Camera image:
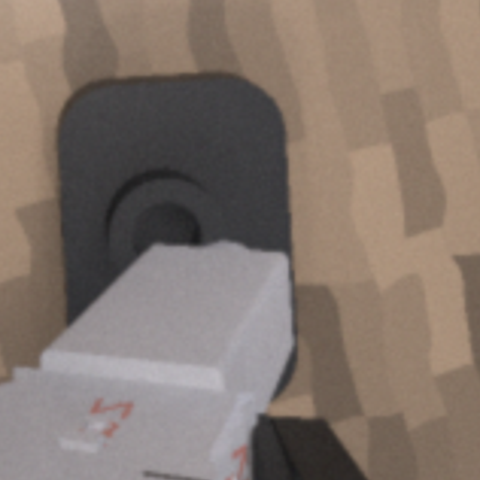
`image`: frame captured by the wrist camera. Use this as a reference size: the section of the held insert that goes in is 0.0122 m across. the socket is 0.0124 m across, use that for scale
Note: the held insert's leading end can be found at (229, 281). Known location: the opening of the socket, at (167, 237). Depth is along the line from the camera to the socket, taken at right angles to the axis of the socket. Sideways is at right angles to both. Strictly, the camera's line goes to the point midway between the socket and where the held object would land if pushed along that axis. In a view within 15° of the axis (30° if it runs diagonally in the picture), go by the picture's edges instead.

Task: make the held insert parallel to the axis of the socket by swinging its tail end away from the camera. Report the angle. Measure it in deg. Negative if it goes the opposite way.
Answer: 13.8
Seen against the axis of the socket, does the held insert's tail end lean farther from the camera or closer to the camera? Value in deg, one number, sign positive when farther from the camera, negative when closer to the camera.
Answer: -13.8
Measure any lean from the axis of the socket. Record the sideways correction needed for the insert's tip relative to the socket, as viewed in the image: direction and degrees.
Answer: Left, 20.8°
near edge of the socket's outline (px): (149, 207)
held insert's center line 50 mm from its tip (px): (128, 428)
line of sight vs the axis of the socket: 19.1 degrees
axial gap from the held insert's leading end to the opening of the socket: 27.0 mm
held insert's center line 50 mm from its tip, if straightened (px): (339, 452)
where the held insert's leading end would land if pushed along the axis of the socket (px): (195, 228)
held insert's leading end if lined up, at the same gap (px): (196, 291)
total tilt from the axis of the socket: 24.8 degrees
